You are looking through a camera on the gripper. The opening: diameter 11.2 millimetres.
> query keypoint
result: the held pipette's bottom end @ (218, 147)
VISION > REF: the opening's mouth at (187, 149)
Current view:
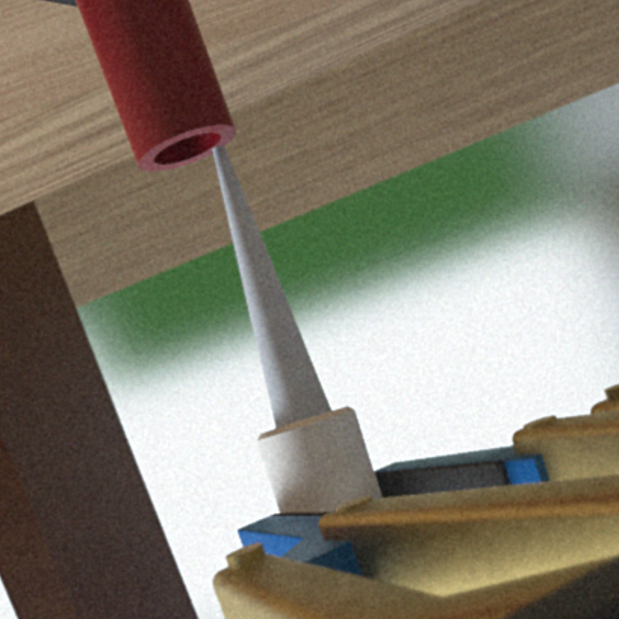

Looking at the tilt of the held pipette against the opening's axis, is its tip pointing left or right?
right
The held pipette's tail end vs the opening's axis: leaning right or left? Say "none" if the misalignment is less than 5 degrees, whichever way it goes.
none
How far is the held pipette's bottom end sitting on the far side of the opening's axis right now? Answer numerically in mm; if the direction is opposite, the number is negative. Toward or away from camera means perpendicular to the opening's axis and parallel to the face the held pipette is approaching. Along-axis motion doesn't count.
+1
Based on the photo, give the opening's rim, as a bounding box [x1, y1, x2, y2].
[153, 132, 220, 164]
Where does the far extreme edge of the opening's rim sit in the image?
(191, 158)
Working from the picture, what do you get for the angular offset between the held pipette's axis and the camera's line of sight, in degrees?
74
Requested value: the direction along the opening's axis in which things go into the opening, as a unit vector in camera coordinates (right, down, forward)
[-0.35, -0.93, -0.13]
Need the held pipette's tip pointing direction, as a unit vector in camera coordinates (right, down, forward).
[-0.30, -0.95, -0.11]
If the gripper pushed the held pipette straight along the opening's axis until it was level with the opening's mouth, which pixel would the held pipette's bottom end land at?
(215, 140)
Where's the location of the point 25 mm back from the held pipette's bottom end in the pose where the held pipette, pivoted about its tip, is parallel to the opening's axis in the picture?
(274, 300)
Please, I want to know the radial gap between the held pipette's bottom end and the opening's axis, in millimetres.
5
